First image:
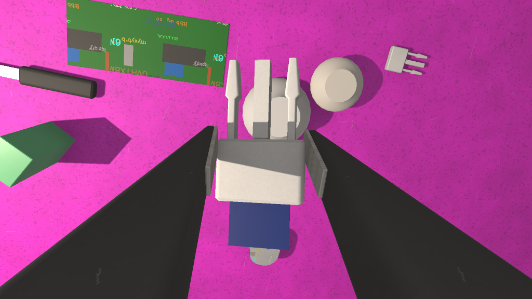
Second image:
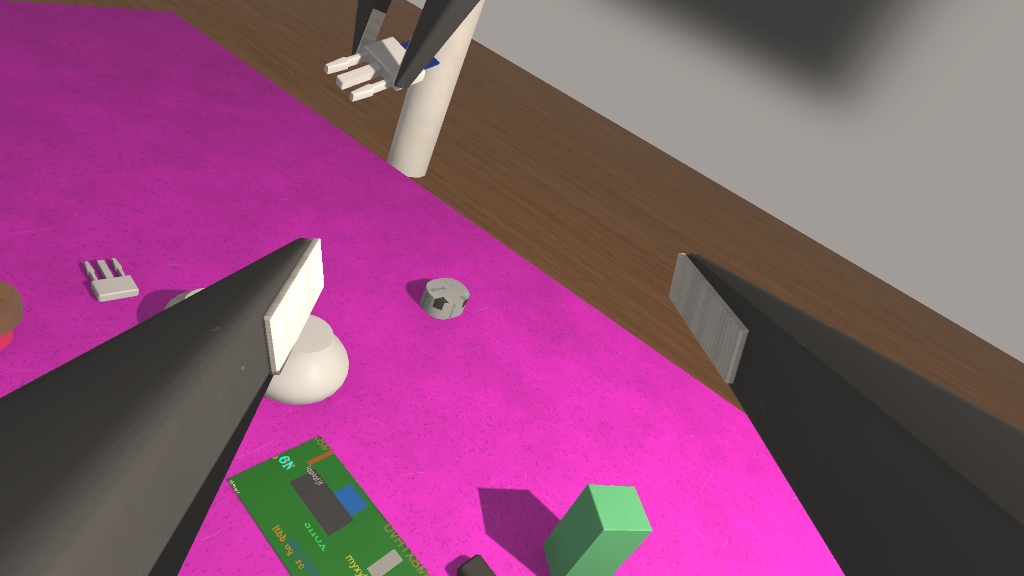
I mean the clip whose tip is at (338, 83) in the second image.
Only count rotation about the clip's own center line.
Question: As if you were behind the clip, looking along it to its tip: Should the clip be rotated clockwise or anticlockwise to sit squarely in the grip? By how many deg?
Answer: 15° clockwise
